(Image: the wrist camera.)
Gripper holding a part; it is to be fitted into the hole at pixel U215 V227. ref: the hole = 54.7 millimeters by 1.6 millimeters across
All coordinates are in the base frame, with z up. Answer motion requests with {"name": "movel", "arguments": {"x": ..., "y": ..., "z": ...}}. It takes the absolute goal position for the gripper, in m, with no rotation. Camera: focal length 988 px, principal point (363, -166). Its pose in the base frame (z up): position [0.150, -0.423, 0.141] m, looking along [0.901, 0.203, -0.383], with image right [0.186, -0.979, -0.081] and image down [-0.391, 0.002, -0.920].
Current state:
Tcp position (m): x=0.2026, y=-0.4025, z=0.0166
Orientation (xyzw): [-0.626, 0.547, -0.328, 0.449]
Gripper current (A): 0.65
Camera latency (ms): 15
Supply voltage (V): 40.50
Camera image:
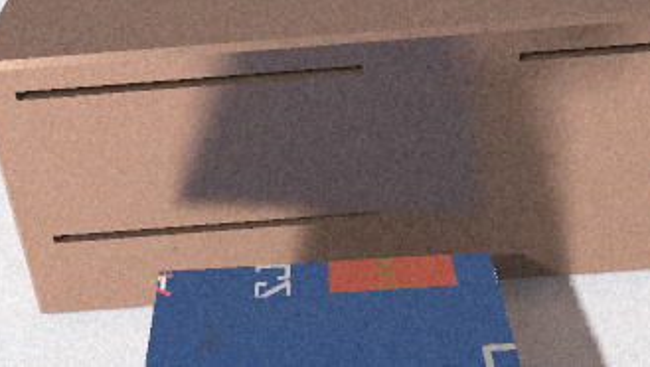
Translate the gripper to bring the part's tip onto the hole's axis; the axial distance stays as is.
{"name": "movel", "arguments": {"x": 0.1988, "y": -0.3843, "z": 0.0202}}
